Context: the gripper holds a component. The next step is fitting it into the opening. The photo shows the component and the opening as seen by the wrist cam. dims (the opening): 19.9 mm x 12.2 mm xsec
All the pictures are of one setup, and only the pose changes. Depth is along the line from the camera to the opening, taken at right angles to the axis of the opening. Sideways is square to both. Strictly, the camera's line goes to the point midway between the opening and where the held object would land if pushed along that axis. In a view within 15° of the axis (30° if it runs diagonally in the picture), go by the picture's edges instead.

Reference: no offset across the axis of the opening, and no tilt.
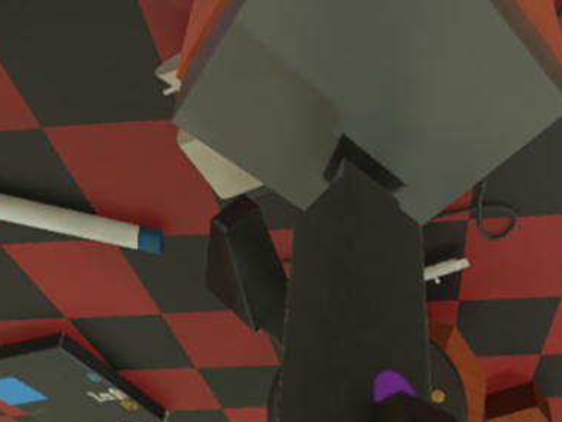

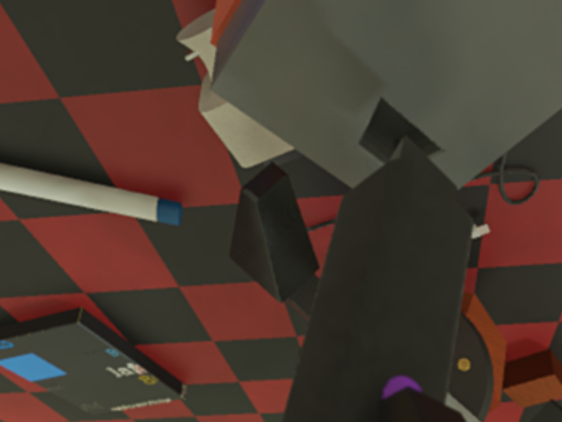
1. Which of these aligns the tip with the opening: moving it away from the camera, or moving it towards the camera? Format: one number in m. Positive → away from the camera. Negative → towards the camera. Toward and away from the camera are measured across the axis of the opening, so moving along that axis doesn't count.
0.0027

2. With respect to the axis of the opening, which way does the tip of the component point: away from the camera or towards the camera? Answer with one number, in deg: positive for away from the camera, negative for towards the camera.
-1

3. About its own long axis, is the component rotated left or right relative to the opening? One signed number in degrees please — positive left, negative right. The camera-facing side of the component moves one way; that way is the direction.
-1
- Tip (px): (415, 172)
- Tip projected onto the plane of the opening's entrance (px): (413, 131)
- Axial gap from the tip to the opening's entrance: 0.0128 m

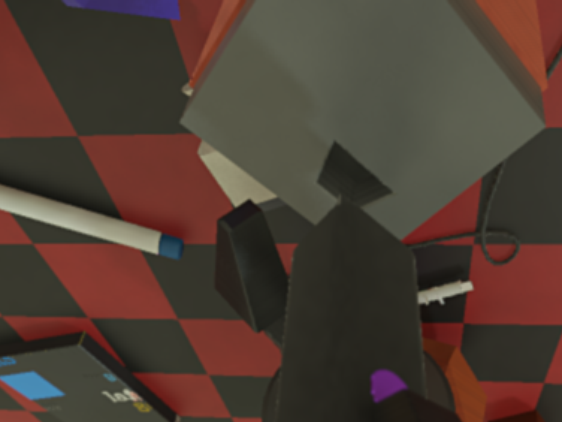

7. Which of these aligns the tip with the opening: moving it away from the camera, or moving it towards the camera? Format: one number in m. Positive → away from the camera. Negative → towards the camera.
-0.0025

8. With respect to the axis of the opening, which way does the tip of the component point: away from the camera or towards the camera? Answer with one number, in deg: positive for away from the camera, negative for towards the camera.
6

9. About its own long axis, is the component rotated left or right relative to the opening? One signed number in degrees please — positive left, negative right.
0
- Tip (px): (354, 226)
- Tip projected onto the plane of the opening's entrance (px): (358, 194)
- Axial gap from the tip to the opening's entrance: 0.0124 m

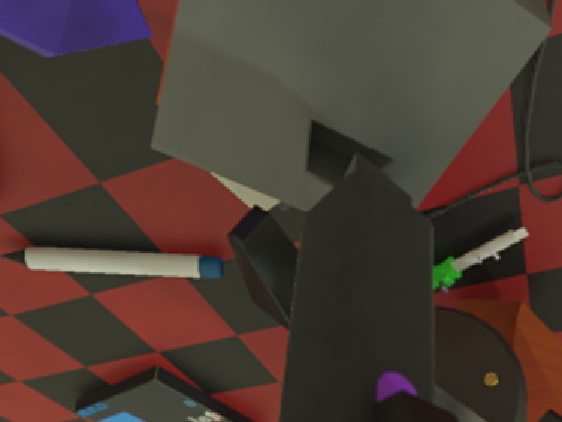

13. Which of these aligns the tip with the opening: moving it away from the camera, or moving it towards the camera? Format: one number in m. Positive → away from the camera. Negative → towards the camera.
-0.0036

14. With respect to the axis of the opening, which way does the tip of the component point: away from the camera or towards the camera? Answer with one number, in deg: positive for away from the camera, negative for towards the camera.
-1

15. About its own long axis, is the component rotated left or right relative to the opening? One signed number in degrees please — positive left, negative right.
-14
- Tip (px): (370, 187)
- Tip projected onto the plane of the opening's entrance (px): (370, 177)
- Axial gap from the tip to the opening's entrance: 0.0032 m

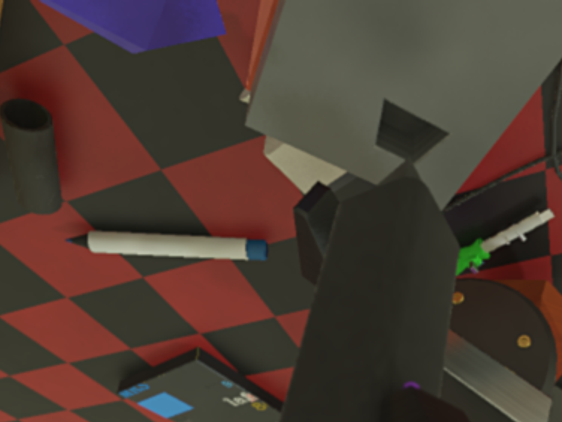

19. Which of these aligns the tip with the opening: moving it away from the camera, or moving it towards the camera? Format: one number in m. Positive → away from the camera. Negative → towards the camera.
0.0062

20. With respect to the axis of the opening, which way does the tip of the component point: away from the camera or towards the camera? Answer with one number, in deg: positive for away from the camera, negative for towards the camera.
1

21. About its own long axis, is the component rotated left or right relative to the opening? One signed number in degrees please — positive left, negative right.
-32
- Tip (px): (406, 193)
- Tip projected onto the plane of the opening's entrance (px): (404, 115)
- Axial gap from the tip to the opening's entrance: 0.0284 m

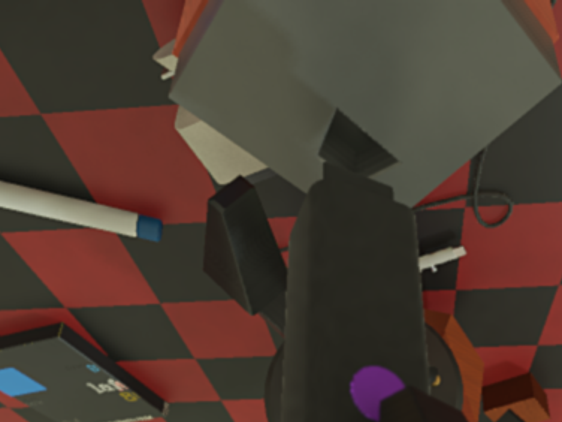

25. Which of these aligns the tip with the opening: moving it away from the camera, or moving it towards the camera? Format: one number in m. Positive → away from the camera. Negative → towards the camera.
-0.0006

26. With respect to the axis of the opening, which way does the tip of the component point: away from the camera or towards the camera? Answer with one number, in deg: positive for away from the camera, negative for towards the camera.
0

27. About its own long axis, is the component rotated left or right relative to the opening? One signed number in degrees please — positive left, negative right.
18
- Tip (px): (350, 190)
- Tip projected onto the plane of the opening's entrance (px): (351, 157)
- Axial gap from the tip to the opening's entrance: 0.0114 m

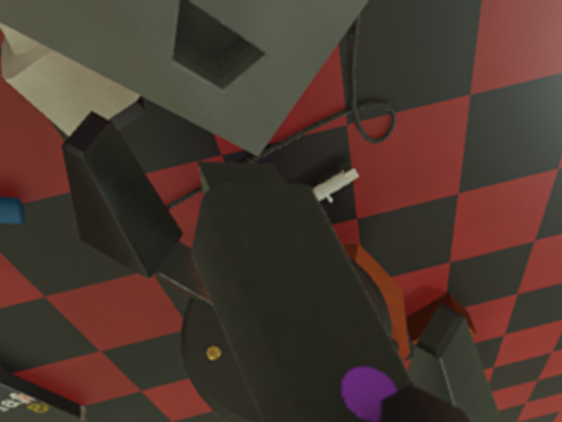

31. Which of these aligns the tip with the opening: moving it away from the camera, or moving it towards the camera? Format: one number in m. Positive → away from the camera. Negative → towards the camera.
-0.0107

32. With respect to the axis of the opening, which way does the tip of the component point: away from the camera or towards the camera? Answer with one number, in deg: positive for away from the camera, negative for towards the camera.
-4

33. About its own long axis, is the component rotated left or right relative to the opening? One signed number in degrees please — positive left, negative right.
18
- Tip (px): (231, 181)
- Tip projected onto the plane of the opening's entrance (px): (214, 101)
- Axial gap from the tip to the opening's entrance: 0.0252 m

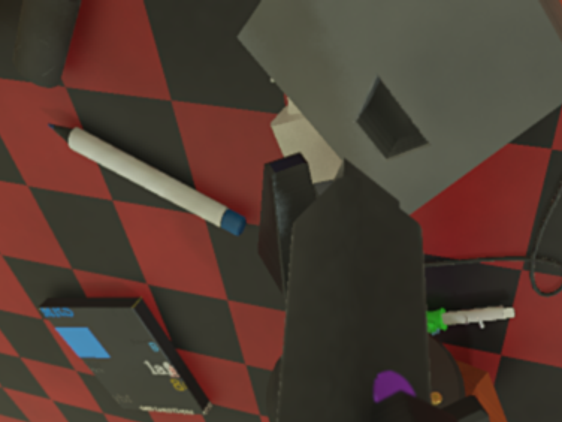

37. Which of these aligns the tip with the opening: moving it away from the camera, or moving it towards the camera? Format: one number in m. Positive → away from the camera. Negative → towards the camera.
-0.0015

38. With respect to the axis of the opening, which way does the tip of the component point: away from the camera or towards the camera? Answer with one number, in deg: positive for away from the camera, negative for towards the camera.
-1

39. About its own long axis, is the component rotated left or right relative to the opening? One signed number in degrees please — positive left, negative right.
1
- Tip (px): (358, 192)
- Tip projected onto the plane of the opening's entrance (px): (390, 137)
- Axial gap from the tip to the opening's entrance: 0.0279 m
